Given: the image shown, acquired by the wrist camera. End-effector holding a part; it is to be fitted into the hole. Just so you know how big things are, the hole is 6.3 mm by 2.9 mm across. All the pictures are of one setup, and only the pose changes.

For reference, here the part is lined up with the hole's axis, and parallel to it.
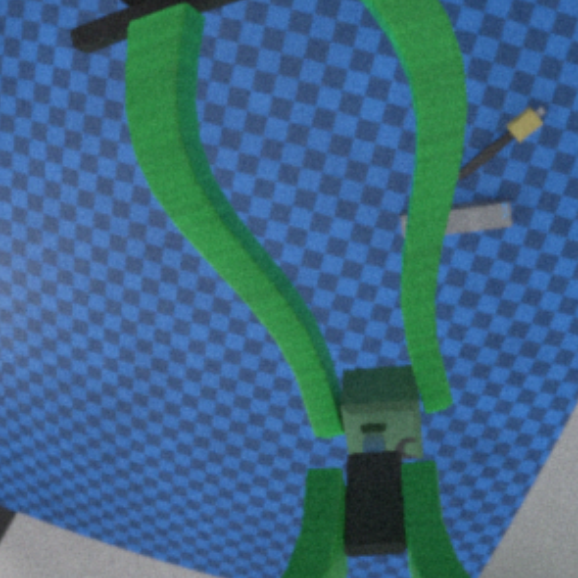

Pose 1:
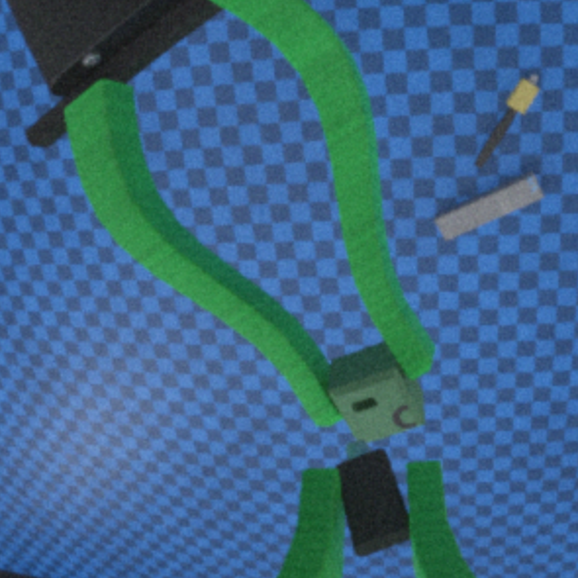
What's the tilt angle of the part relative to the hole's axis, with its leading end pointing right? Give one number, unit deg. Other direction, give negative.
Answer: -12
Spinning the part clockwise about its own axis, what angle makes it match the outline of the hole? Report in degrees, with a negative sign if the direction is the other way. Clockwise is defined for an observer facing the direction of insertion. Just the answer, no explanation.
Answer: -5
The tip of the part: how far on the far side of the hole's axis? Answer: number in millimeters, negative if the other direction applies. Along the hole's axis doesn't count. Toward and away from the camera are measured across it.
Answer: 2.9
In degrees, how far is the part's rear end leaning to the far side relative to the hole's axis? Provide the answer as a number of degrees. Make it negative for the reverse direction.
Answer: -4
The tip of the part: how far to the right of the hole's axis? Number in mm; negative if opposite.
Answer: -1.7
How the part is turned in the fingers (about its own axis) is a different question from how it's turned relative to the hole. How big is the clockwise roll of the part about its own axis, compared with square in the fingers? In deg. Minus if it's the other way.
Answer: -14

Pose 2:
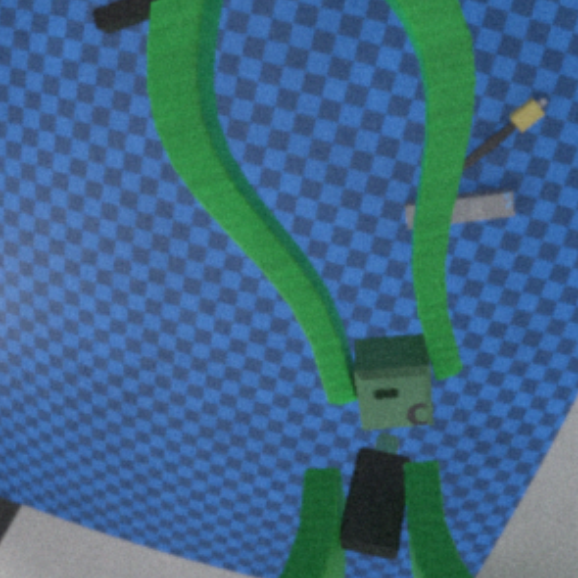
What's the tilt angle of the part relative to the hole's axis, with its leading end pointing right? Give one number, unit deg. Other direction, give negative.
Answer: 8
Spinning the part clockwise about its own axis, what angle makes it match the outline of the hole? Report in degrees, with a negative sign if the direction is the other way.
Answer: -16
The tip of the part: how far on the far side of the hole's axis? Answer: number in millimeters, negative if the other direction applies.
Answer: 3.5
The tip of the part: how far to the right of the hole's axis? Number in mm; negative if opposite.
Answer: 0.2
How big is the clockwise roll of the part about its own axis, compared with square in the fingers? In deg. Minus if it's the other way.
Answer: 17

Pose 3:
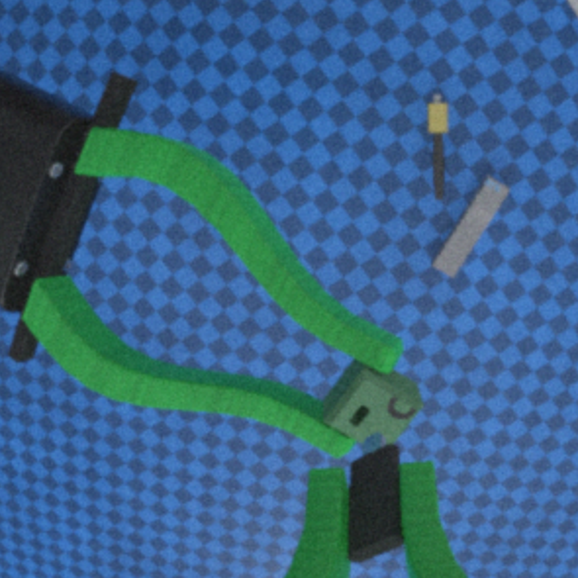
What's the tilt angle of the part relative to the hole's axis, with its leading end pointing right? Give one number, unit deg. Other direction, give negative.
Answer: 5
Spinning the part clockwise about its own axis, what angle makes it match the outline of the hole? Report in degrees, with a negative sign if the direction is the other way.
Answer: -20
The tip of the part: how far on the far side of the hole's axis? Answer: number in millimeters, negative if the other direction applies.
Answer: -3.4
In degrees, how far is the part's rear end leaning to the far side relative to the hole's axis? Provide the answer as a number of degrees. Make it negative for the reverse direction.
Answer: 14
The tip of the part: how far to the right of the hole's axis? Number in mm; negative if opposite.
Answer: 3.1
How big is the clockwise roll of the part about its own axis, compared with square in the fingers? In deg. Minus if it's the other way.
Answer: -29

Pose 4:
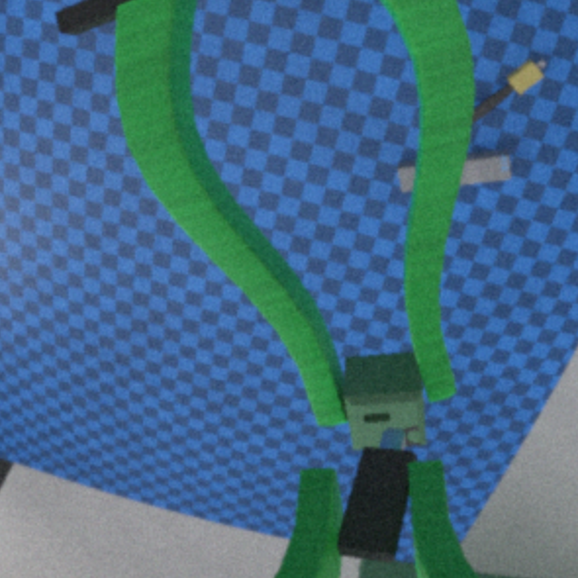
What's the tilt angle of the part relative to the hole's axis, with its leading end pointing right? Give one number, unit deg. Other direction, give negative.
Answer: 13
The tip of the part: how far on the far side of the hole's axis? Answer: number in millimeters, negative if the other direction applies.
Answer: -0.6
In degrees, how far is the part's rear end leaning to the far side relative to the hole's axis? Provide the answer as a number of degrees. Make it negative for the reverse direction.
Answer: 2
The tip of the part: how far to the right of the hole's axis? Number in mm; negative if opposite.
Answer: 4.3
